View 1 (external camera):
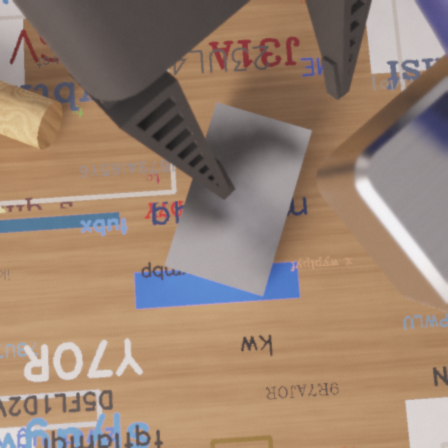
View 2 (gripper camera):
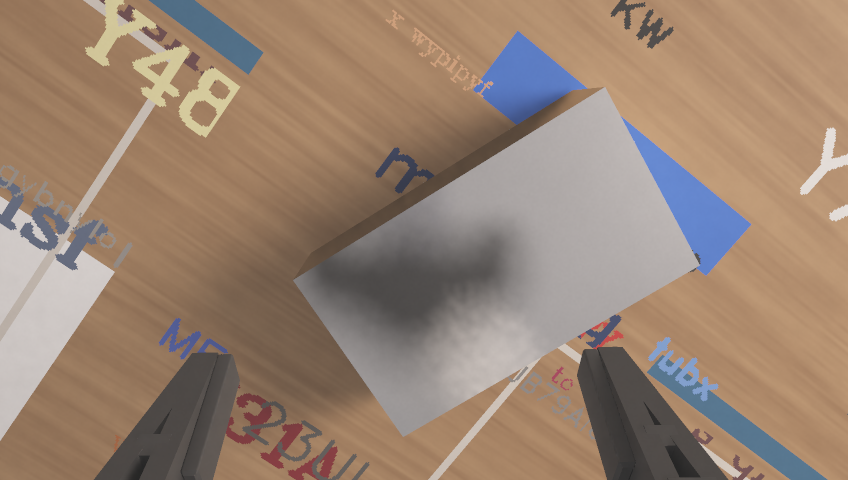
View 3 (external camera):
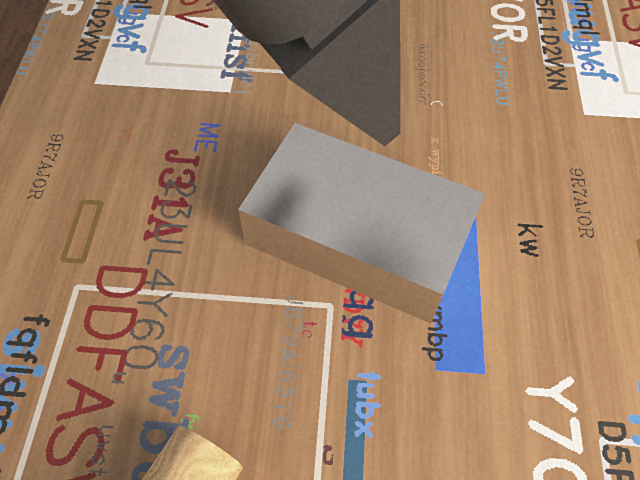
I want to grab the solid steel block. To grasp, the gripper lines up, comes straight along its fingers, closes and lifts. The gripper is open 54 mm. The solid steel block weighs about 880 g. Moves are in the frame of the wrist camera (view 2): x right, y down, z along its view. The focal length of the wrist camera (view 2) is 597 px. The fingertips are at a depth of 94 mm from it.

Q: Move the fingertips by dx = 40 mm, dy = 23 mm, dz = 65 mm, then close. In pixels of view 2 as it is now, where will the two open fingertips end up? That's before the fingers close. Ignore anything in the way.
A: (465, 402) and (666, 398)

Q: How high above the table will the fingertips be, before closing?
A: 20 mm

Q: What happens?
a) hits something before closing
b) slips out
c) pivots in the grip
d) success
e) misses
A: a
